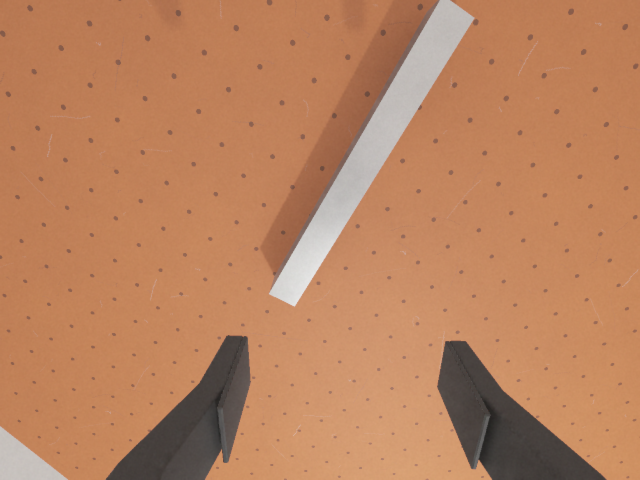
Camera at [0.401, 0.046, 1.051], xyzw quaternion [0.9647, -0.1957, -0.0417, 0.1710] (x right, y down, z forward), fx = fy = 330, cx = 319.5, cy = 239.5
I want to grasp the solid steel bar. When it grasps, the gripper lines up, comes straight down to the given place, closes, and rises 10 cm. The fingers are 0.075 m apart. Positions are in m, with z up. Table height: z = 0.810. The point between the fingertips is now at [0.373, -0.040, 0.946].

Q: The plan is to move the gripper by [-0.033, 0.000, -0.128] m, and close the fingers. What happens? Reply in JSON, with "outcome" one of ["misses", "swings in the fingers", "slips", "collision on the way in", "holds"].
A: {"outcome": "swings in the fingers"}

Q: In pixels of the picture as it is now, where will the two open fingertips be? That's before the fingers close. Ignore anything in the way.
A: [247, 258] and [344, 260]

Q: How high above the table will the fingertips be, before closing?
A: 0.009 m
